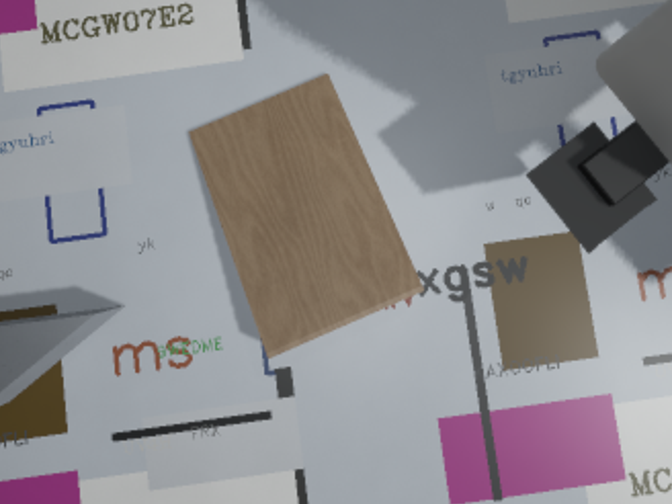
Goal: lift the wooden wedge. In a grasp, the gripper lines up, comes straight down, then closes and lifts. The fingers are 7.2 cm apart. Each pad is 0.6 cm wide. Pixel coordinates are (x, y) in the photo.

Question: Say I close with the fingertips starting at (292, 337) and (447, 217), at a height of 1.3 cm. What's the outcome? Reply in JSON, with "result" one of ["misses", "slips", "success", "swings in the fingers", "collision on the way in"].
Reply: {"result": "collision on the way in"}
